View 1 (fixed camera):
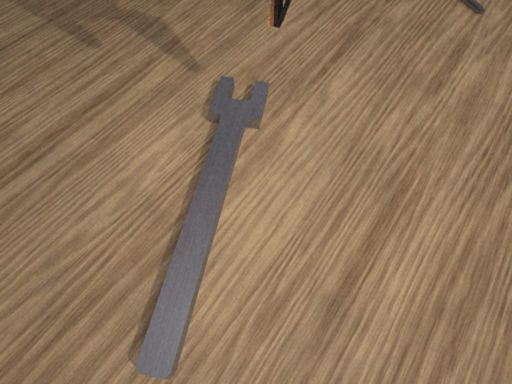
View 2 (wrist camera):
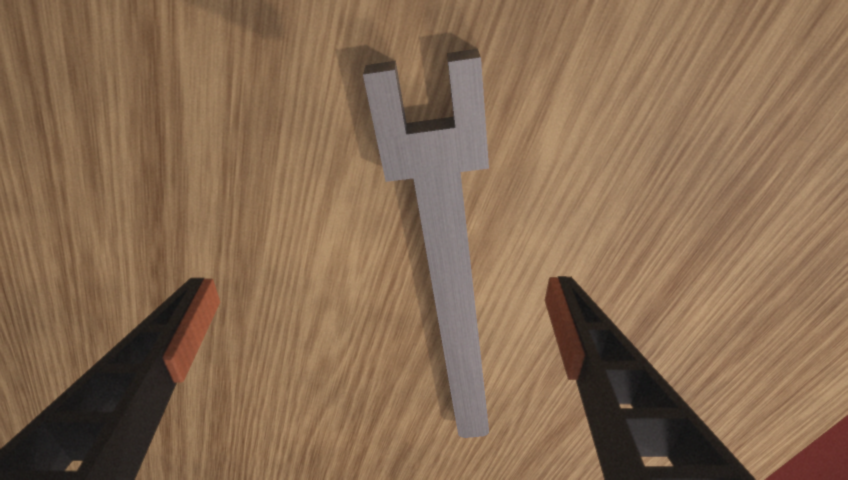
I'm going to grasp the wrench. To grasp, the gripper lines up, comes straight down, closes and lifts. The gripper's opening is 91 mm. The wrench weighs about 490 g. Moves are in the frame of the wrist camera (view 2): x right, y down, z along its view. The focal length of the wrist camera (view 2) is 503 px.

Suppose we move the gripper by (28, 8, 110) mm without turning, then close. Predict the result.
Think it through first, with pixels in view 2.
Open fingertips: (365, 283) and (548, 282)
Their height above the table: 9 mm
Way in: clear.
The fingers overlap it by 3 mm from their tips.
Width at the pads: 21 mm
Once gripped, the pads press on it about 10° from head-on.
Weight: about 490 g
Center of mass: (452, 278), 1 mm horizontally from the middle of where it's gripped
The pads can hold that.
Answer: It's held firmly, and lifts cleanly.

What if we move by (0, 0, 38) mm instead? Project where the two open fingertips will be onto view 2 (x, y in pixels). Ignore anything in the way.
(261, 279) and (520, 278)

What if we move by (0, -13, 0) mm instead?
(217, 243) and (546, 242)

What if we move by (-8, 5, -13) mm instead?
(165, 314) and (528, 312)

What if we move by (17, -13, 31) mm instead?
(306, 241) and (575, 240)

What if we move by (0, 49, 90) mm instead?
(298, 378) and (498, 377)

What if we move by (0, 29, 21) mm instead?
(245, 374) and (531, 373)

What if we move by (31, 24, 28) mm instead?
(345, 354) and (618, 353)
